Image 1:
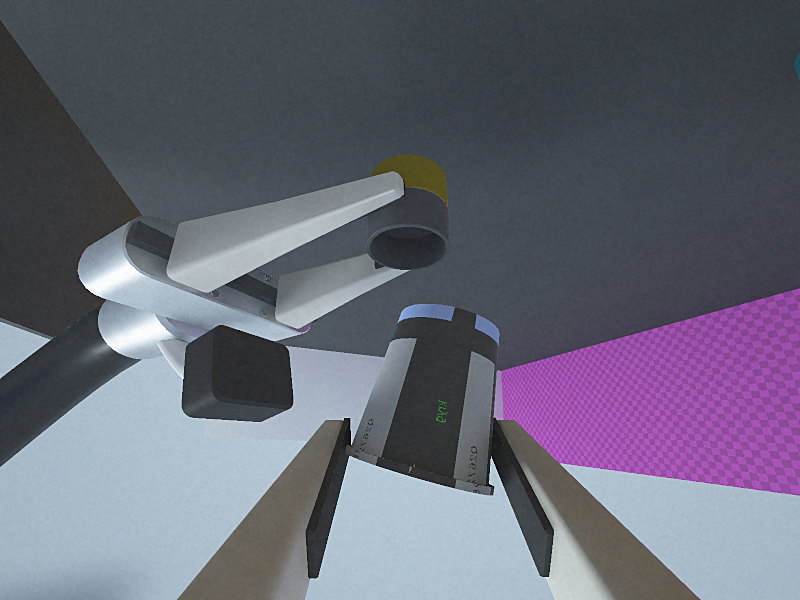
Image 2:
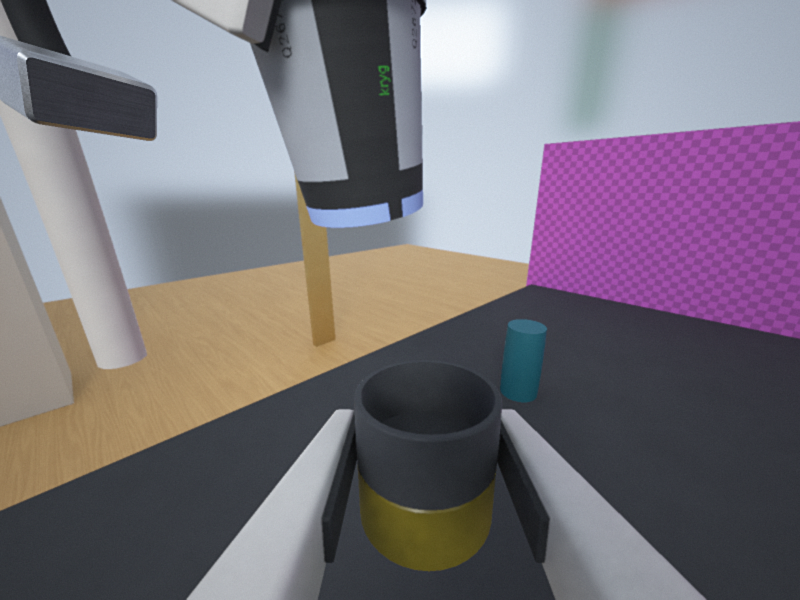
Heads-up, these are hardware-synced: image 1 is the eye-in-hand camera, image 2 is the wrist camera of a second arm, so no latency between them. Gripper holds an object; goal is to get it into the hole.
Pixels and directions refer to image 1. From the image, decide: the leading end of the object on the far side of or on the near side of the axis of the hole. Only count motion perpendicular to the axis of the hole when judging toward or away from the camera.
near side

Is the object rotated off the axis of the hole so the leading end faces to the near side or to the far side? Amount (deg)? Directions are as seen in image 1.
1 degree to the far side

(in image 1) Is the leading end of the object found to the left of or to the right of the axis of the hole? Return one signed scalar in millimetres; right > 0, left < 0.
15.5

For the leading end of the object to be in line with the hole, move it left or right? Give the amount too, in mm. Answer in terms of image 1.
15.5 mm left

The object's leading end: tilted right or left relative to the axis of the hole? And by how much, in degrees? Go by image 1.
14 degrees right

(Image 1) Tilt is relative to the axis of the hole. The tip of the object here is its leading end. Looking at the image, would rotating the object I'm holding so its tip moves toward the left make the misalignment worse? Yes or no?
No

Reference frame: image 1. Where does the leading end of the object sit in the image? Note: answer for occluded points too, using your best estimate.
(448, 326)

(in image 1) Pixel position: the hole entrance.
(408, 250)

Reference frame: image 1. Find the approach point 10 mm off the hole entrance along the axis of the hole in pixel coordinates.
(408, 268)

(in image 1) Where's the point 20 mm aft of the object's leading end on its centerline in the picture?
(436, 383)

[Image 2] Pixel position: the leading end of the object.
(367, 210)

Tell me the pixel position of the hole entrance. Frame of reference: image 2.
(427, 391)

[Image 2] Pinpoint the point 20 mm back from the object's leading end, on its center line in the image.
(354, 137)

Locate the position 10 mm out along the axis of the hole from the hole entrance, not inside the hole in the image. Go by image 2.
(427, 358)

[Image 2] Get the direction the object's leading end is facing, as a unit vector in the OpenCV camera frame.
[0.12, 0.86, 0.49]

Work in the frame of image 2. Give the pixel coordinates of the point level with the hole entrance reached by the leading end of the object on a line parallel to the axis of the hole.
(372, 353)

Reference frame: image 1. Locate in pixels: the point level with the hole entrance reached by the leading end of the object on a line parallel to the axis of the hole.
(443, 213)
